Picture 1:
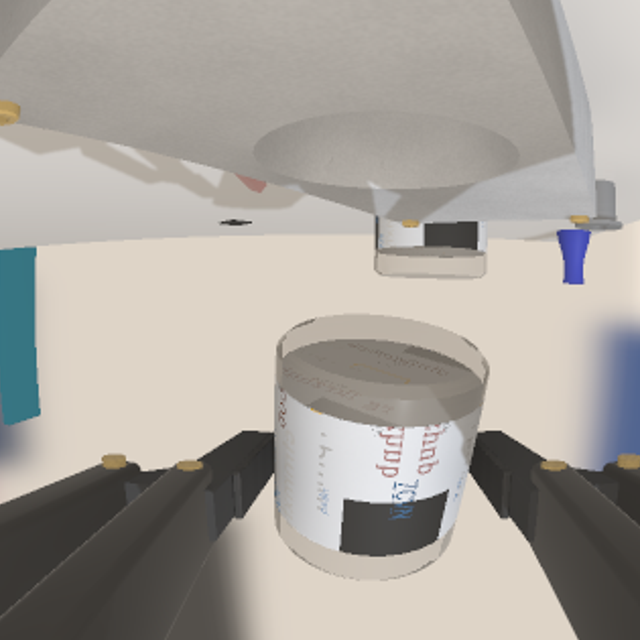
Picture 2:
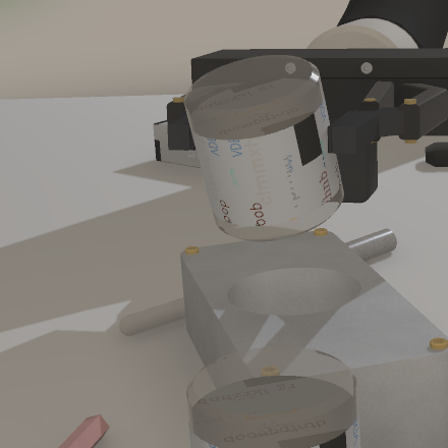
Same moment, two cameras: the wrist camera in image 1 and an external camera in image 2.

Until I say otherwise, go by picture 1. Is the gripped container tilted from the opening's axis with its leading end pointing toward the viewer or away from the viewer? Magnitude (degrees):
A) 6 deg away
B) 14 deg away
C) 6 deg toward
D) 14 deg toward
D
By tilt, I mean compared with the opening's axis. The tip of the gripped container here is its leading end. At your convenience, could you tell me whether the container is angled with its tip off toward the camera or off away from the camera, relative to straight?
Toward
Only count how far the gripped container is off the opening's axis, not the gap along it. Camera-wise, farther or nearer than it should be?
Farther
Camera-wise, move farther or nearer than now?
Nearer
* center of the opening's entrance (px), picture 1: [386, 159]
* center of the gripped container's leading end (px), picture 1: [384, 343]
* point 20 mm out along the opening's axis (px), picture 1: [384, 262]
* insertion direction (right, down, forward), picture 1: [0.02, -1.00, -0.07]
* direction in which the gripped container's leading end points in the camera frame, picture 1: [0.10, -0.94, -0.31]
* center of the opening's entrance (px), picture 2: [294, 290]
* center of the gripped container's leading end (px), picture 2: [279, 208]
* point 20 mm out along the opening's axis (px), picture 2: [290, 239]
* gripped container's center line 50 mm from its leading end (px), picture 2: [250, 83]
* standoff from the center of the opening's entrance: 36.6 mm
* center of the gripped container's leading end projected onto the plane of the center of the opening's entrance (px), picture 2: [286, 305]
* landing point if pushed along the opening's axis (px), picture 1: [388, 179]
